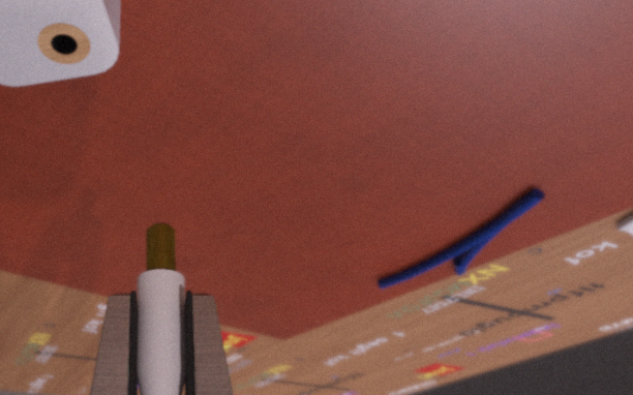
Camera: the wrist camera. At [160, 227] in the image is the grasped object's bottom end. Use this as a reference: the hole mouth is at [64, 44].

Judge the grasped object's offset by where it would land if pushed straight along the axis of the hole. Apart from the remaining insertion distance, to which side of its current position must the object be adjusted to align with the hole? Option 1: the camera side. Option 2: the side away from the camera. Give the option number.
2
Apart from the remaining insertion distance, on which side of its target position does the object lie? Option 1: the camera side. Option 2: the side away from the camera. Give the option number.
1
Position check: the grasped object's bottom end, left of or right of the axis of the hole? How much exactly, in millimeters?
right, 21.6 mm
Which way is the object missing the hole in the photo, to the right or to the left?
It's missing it to the right.
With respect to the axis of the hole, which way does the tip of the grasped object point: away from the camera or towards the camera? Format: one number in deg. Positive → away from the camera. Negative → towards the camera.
0
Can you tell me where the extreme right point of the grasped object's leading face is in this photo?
[170, 228]
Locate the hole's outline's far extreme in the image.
[64, 54]
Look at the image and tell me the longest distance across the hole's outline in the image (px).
27 px
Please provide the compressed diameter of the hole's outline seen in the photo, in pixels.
20 px
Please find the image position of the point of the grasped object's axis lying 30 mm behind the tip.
[161, 380]
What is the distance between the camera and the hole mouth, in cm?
14.7 cm
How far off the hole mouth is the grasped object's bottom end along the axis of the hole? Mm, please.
49.1 mm
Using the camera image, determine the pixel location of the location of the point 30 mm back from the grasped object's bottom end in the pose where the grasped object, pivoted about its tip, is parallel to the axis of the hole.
[161, 380]
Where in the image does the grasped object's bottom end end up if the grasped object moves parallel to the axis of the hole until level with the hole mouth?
[159, 38]
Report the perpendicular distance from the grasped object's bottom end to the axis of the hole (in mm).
22.0 mm
